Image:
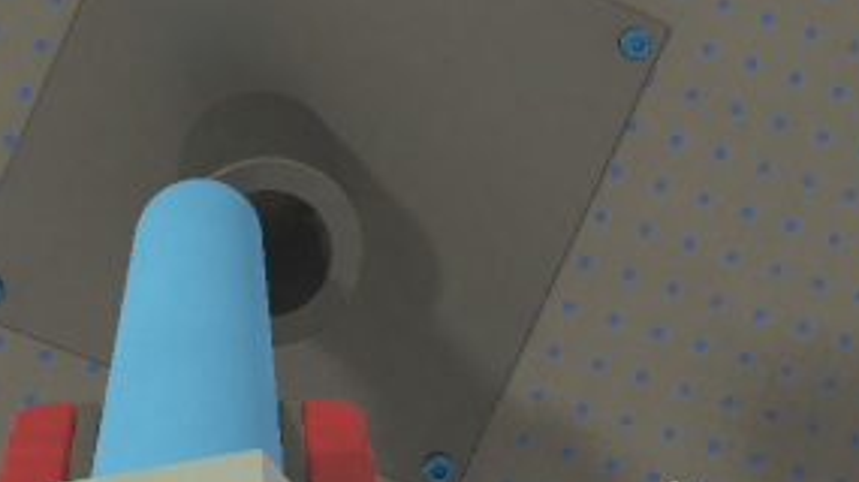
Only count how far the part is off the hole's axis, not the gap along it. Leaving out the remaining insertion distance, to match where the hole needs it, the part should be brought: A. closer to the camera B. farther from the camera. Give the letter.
B
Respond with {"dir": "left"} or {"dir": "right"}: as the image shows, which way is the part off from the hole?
{"dir": "left"}
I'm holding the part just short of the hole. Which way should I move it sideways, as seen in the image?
Right.
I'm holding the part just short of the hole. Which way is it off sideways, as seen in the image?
Left.
